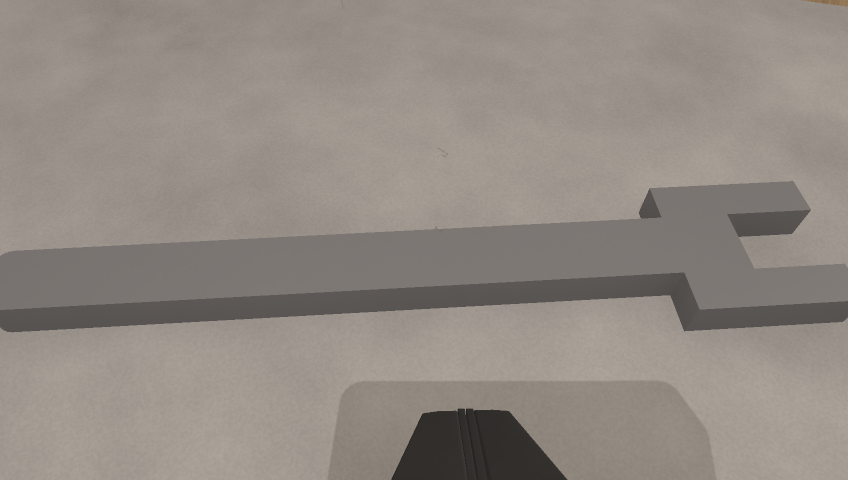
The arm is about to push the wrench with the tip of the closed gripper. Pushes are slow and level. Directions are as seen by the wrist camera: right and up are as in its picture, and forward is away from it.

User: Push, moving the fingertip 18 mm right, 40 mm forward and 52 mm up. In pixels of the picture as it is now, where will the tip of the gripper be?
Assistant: (516, 199)

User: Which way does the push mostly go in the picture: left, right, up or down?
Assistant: up

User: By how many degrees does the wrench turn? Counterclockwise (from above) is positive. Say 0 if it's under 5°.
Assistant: 11

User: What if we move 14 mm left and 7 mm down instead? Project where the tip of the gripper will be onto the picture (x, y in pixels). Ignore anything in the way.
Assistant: (402, 451)

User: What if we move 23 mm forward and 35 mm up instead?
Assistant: (458, 259)
